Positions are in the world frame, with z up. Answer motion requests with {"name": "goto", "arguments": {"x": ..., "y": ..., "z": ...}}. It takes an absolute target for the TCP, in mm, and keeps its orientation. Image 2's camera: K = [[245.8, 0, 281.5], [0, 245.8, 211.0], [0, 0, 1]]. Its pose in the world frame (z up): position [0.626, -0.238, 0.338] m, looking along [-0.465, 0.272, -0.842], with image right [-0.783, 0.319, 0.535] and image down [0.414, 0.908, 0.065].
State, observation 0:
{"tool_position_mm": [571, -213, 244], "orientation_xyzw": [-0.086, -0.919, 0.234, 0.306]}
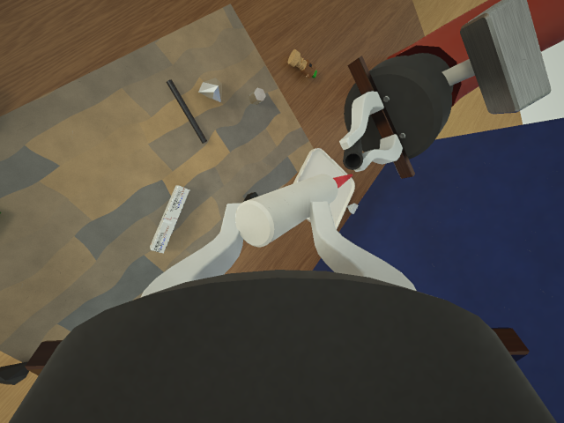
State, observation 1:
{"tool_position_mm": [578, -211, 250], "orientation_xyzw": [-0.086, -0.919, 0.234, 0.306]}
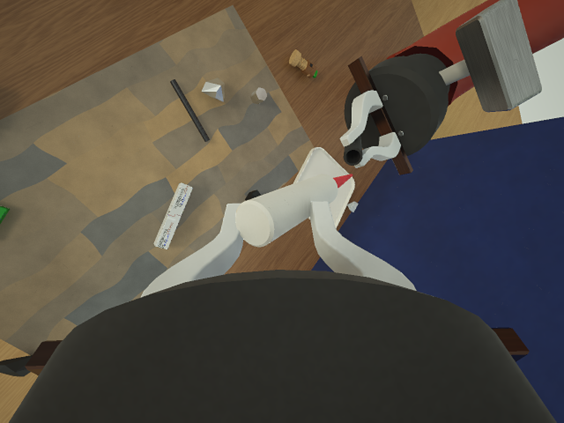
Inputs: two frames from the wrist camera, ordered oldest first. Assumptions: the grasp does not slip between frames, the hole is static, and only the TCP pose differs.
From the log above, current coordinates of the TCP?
[578, -211, 250]
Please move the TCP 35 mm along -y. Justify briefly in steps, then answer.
Now at [578, -211, 250]
Move by [0, -35, 0]
x: 578 + 0 = 578
y: -211 - 35 = -246
z: 250 + 0 = 250
Answer: {"name": "goto", "arguments": {"x": 578, "y": -246, "z": 250}}
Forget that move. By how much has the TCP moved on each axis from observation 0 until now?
[7, 2, 6]
